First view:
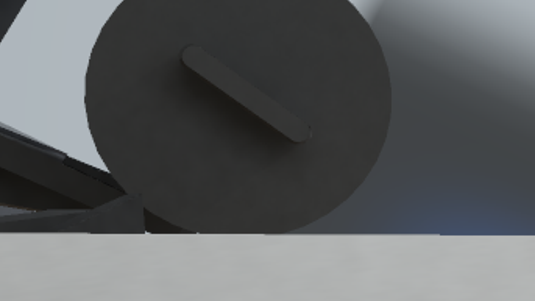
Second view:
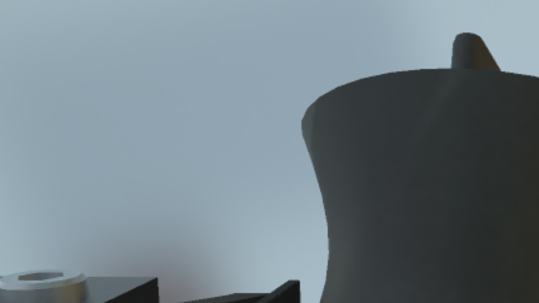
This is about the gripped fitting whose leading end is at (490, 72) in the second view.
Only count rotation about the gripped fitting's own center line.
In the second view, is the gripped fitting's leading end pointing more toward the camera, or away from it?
Away
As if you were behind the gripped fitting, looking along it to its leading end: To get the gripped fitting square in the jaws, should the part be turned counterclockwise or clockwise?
Clockwise
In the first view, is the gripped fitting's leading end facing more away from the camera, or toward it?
Toward
